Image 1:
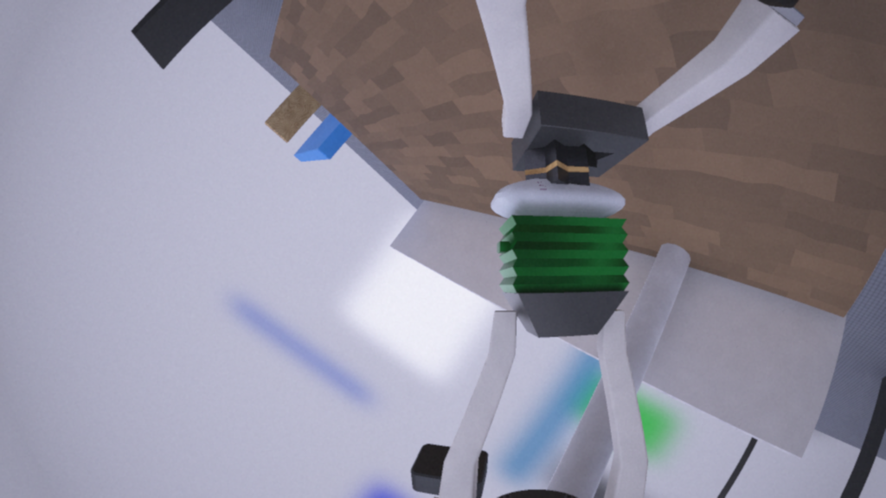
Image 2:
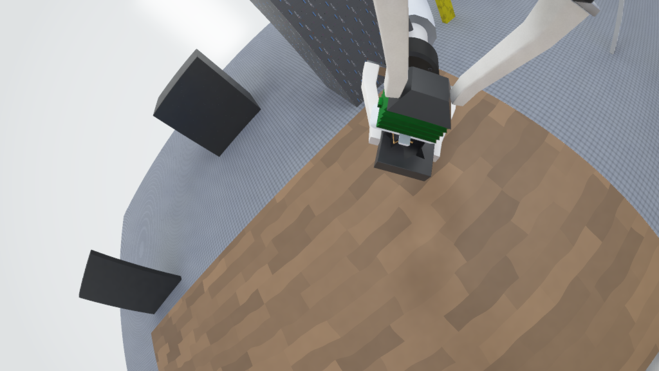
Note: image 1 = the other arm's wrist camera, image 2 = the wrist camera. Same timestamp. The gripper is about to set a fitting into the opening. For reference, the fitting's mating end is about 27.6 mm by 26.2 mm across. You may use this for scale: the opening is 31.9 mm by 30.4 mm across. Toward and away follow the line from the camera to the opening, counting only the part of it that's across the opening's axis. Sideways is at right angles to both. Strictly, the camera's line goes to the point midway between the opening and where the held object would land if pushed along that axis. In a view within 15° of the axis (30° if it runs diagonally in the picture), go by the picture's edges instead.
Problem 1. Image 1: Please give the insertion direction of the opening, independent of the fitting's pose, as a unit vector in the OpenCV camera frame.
[0.02, -0.99, 0.12]

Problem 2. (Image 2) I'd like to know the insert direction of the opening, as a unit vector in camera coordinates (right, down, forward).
[-0.02, 0.25, 0.97]

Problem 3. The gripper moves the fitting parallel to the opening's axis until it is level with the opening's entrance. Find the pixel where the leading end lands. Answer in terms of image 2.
(397, 135)

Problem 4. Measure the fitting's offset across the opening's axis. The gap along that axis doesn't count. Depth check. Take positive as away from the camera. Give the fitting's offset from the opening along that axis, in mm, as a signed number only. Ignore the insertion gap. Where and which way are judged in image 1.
-10.6

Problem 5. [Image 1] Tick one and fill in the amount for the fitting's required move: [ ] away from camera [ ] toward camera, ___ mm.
Away from camera, 10.6 mm

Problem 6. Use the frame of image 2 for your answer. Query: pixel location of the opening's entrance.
(412, 145)

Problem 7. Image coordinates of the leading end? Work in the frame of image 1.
(554, 151)

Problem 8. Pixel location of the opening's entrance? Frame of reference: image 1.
(580, 158)

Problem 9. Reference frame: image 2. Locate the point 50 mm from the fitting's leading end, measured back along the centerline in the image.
(416, 106)

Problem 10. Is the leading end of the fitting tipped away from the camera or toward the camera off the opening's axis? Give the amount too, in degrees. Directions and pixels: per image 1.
Toward, 0.8°

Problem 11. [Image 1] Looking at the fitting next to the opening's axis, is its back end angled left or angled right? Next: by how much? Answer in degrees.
Right, 0.2°

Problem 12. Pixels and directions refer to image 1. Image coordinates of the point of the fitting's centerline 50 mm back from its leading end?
(561, 263)

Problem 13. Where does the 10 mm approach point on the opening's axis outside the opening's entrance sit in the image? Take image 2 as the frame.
(415, 140)

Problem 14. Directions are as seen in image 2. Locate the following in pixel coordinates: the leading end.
(397, 135)

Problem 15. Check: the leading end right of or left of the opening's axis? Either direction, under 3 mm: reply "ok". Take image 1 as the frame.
Left

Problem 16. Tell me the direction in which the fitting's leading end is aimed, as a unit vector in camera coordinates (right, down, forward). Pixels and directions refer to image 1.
[0.01, -0.99, 0.11]

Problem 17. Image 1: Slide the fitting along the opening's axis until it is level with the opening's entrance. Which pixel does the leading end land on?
(554, 150)

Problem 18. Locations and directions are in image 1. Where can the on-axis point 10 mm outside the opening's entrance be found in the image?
(582, 177)
